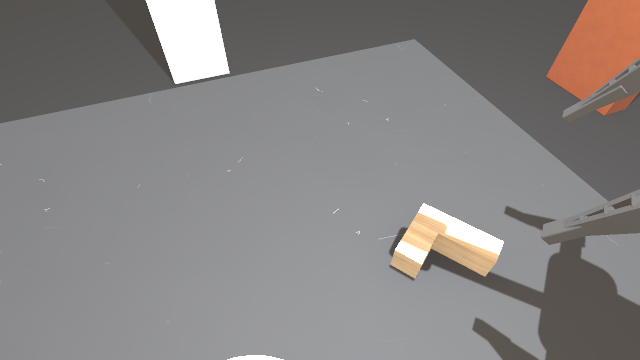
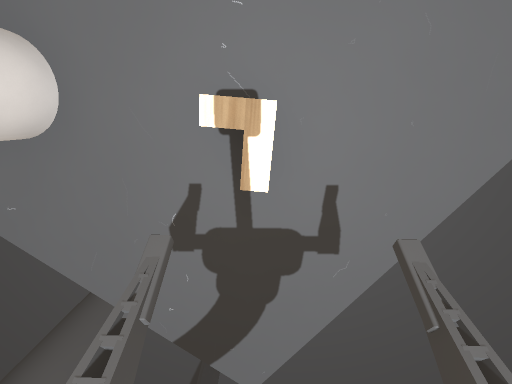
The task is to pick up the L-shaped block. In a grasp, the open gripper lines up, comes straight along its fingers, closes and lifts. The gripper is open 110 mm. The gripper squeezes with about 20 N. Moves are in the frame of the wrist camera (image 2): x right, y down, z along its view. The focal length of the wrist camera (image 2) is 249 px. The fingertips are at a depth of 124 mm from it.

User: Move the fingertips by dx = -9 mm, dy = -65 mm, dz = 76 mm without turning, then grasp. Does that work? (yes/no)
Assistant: yes

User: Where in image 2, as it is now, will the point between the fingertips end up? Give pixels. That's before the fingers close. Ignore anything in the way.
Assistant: (260, 140)

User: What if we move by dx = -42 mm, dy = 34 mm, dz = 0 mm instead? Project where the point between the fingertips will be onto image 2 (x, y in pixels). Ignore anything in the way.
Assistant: (198, 308)

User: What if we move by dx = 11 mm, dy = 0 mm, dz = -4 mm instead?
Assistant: (306, 242)
